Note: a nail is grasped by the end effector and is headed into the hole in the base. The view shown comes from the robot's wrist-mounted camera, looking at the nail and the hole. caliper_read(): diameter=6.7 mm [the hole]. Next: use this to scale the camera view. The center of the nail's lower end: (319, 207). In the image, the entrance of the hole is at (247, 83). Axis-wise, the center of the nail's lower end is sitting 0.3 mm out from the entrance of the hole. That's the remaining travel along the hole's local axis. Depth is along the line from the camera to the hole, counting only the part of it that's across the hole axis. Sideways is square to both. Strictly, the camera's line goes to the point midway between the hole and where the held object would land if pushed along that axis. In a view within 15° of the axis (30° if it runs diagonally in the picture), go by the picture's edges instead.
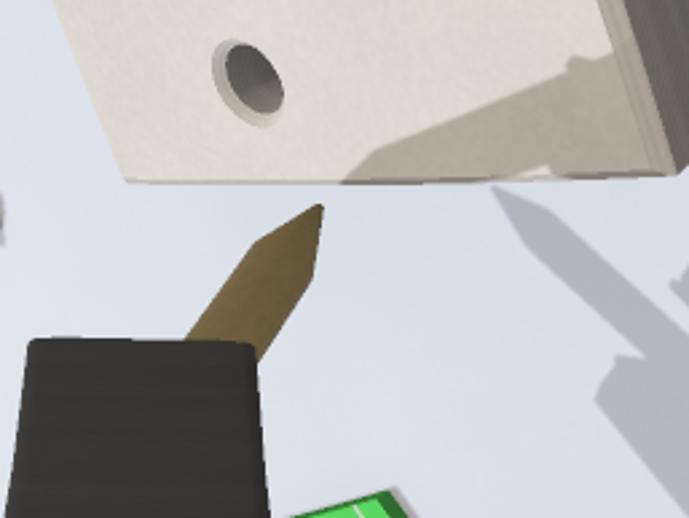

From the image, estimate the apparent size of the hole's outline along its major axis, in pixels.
77 px

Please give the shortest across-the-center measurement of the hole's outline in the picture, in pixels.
48 px

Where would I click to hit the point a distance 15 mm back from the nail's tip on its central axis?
(248, 311)

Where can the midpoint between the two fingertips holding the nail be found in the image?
(140, 421)

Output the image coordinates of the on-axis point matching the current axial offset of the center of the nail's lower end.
(245, 85)

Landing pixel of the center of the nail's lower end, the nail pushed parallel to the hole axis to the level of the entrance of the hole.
(321, 205)

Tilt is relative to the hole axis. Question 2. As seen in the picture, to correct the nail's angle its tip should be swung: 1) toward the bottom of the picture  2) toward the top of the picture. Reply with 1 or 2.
1

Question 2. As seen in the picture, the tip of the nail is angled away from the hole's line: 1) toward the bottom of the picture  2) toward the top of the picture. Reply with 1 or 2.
2

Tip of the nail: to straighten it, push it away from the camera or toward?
Toward

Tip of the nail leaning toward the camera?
No
